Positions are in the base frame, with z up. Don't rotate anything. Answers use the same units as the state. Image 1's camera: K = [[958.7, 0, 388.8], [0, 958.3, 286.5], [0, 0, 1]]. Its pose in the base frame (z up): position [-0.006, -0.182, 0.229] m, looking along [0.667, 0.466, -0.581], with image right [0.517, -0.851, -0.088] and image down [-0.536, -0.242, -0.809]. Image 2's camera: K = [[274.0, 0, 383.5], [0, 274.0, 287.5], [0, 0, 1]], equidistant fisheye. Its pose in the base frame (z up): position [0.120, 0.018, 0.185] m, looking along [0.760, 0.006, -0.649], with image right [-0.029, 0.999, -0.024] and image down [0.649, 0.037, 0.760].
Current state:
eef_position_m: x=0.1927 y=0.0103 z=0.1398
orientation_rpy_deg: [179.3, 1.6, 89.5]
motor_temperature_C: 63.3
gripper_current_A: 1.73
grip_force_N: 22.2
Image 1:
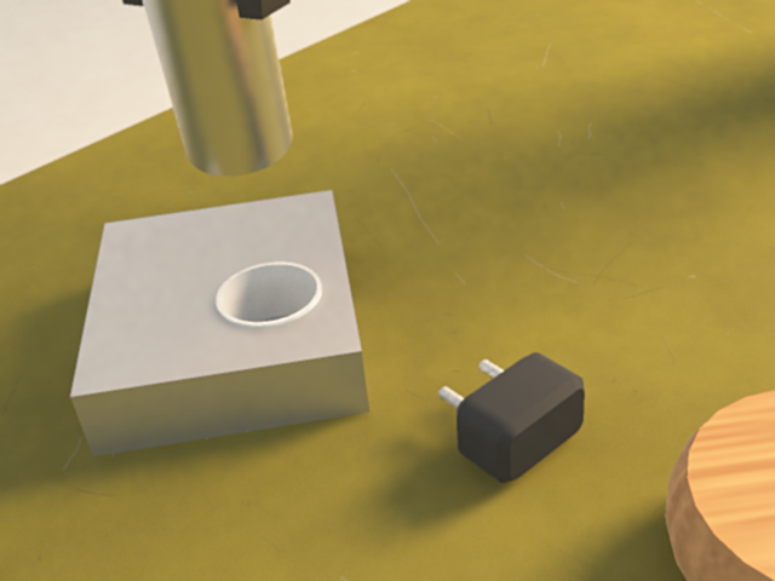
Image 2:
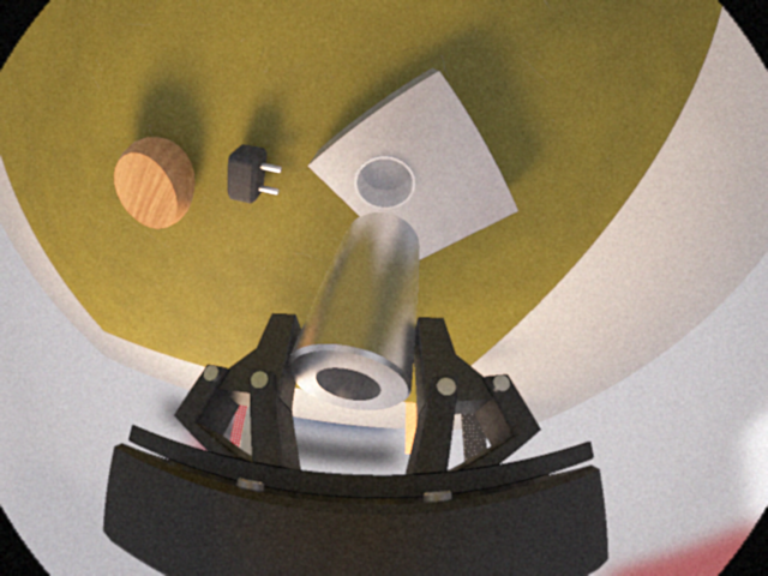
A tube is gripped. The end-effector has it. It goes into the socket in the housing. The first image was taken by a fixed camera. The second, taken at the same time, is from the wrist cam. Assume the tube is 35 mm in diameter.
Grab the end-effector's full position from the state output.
x=0.1927 y=0.0103 z=0.1398
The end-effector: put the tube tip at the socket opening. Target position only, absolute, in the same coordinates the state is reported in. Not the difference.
x=0.1926 y=0.0104 z=0.0790
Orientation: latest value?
[179.3, 1.6, 89.5]
